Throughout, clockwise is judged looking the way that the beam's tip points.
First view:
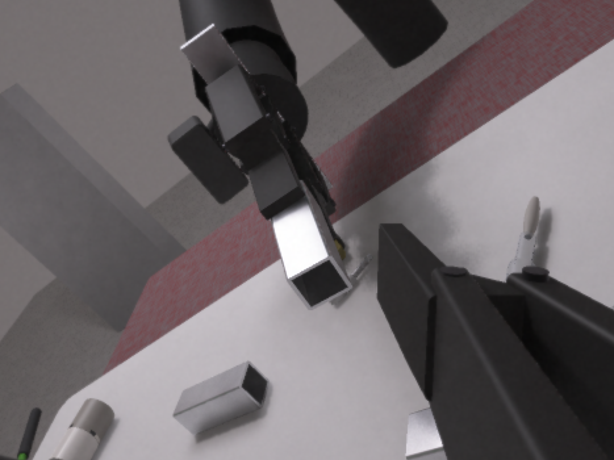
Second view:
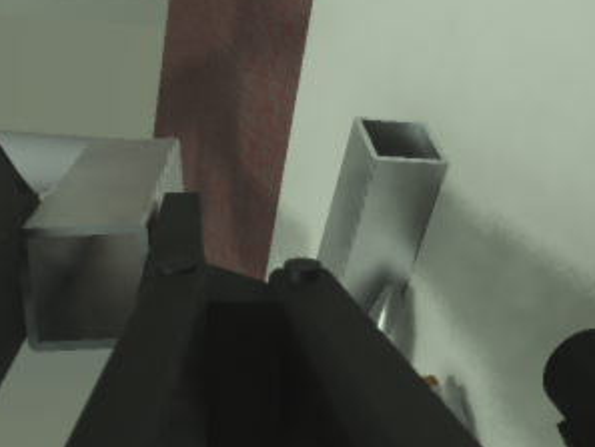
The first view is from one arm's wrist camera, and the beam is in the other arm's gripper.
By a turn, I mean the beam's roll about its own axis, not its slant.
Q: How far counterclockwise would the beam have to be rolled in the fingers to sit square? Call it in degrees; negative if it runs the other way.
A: -4
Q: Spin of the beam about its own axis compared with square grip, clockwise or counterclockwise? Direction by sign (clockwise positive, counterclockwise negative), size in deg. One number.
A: -4
